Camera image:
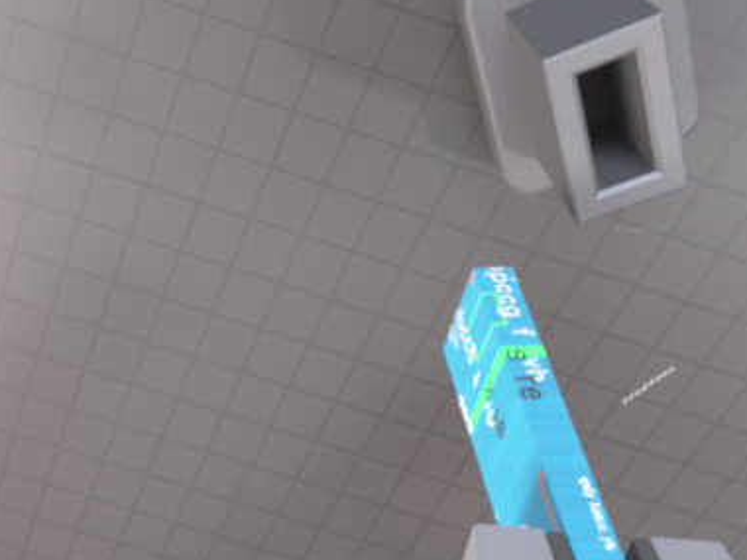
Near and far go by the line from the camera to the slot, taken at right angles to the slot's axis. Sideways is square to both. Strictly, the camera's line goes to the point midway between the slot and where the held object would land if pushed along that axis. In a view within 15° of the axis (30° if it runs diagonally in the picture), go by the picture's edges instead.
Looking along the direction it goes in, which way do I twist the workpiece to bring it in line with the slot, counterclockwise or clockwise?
Twist it 26° counterclockwise.
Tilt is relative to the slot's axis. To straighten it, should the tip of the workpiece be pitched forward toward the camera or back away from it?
The tip should be pitched back away from the camera.
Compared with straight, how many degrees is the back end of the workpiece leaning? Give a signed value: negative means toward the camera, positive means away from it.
+18°
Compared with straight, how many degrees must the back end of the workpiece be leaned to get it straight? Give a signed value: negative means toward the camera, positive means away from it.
-18°
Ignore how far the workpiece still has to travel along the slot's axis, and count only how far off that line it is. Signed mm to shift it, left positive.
-25.4 mm
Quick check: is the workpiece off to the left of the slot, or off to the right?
It's off to the left.
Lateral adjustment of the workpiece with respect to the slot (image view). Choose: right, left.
Right
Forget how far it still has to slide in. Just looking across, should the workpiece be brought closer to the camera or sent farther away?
closer
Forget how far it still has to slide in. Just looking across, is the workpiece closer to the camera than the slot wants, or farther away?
farther away
